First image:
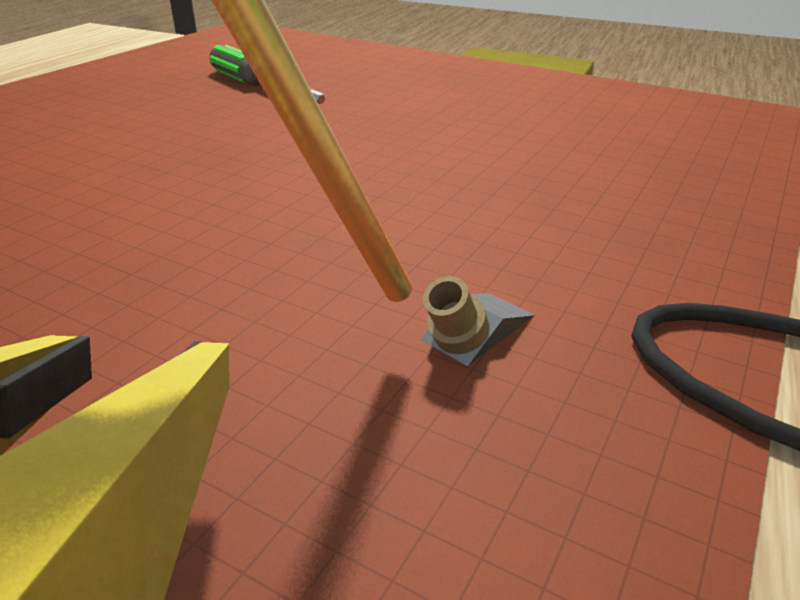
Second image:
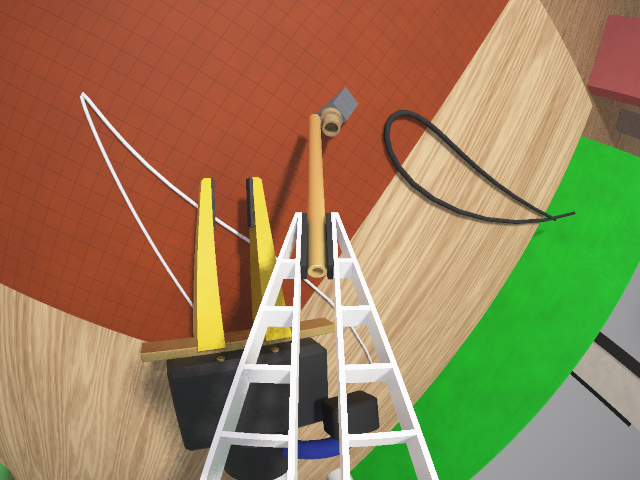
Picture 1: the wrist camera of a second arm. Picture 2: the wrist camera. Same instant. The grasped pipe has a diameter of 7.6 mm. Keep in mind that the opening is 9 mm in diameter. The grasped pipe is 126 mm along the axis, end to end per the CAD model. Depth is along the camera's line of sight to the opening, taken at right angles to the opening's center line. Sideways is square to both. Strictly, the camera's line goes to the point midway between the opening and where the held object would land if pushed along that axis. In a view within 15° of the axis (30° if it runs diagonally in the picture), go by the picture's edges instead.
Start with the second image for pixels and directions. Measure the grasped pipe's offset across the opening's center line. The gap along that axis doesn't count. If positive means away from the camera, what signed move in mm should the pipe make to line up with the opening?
+7.8 mm
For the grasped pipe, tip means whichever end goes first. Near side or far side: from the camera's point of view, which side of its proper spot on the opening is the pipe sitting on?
Near side
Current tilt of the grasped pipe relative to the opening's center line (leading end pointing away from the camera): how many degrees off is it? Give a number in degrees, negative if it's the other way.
-1
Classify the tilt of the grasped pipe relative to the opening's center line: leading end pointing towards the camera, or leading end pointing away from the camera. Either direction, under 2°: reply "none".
none
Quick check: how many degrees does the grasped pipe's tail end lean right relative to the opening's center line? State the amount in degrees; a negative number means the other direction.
1
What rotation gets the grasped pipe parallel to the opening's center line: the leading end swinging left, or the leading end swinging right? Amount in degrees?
1° right
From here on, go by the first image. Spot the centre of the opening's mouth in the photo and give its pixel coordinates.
(445, 295)
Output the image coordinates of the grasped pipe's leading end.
(398, 290)
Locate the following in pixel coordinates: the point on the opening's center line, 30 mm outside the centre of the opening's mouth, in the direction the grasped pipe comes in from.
(410, 222)
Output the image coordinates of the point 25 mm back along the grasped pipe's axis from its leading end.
(367, 233)
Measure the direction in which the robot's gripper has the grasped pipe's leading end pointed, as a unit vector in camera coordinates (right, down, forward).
[0.29, 0.53, 0.80]
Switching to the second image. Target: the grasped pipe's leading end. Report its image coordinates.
(314, 118)
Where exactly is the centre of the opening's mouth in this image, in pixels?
(331, 128)
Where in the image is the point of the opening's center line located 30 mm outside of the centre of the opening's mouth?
(333, 150)
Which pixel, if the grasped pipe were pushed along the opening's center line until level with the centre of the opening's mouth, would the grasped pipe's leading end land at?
(314, 118)
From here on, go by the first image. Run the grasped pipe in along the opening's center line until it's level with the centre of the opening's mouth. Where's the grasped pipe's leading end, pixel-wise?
(399, 290)
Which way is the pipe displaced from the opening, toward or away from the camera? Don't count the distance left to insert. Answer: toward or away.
away
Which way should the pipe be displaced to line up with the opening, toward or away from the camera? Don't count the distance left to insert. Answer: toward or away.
toward
